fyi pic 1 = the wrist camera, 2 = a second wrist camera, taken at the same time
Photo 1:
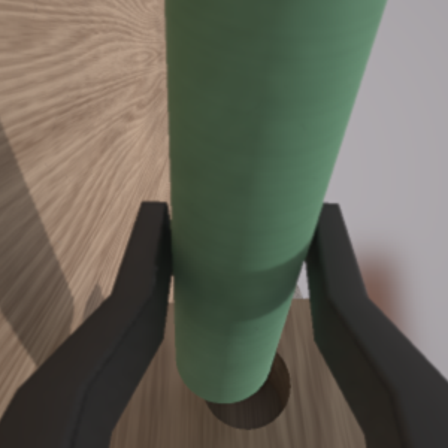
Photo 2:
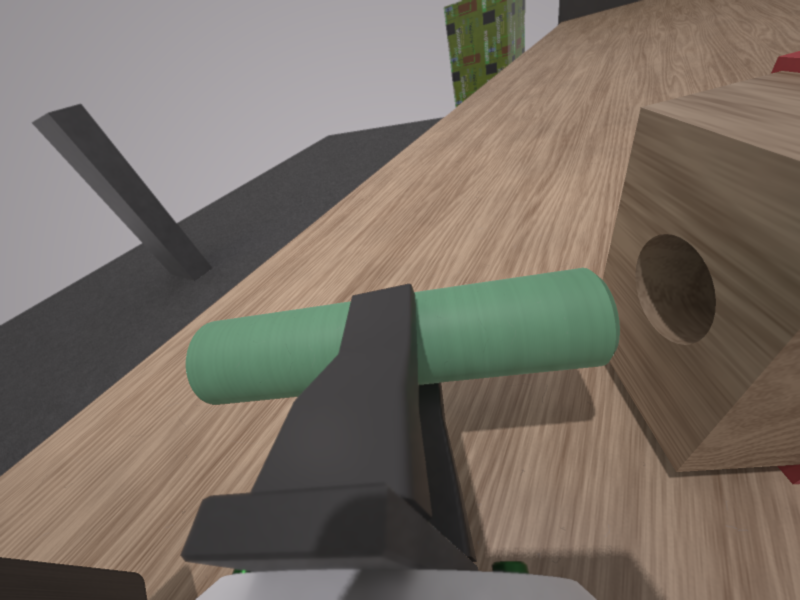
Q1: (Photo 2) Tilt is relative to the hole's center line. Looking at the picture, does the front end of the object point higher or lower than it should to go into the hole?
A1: lower
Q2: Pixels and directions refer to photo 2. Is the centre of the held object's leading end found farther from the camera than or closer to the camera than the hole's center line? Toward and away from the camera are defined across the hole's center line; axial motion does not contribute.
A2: farther
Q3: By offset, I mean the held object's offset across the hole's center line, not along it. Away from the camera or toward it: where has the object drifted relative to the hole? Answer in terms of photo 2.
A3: Away from it
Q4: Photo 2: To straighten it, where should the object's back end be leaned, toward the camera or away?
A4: It should be leaned away from the camera.
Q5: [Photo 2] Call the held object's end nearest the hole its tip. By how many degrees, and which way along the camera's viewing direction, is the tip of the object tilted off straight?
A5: 2° away from the camera
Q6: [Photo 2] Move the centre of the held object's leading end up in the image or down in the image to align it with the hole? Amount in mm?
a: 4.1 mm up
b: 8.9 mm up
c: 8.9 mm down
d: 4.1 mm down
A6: a
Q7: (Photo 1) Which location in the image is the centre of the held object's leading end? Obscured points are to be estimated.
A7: (223, 355)
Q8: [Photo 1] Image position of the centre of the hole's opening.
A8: (246, 381)
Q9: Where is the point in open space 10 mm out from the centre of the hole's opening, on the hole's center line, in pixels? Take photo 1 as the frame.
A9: (247, 368)
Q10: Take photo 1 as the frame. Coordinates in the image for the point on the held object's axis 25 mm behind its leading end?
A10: (228, 315)
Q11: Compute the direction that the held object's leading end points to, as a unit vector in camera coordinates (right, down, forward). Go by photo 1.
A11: [-0.08, 0.70, 0.70]
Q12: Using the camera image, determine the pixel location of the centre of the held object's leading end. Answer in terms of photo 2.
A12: (595, 315)
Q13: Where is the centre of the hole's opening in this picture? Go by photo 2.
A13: (668, 289)
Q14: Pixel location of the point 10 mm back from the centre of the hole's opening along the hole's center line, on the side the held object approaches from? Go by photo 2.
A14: (627, 295)
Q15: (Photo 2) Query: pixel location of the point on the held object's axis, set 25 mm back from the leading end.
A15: (508, 326)
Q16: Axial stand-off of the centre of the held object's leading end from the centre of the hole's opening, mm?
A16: 16.4 mm
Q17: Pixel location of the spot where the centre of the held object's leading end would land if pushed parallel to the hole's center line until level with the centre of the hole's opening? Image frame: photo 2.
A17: (657, 306)
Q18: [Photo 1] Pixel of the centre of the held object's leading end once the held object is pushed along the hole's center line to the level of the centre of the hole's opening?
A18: (222, 377)
